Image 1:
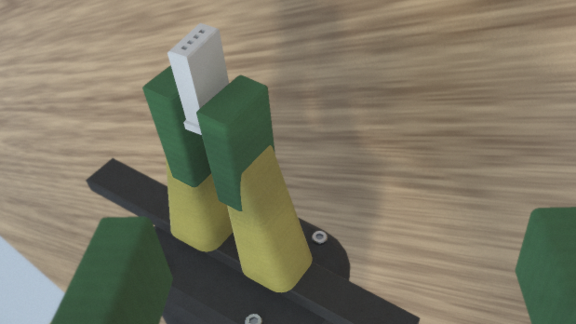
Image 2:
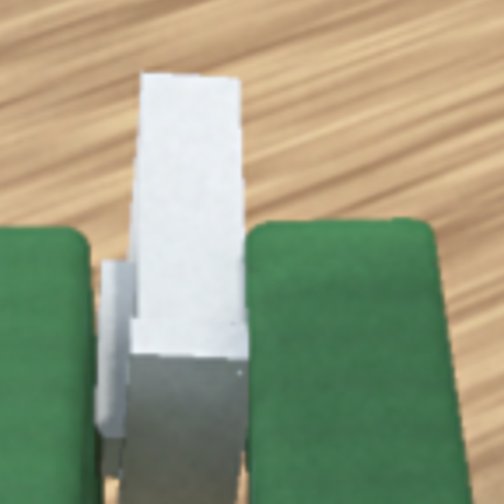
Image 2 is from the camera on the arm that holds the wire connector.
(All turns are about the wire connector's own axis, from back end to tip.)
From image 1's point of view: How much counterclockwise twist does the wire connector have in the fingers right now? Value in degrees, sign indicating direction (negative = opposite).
6
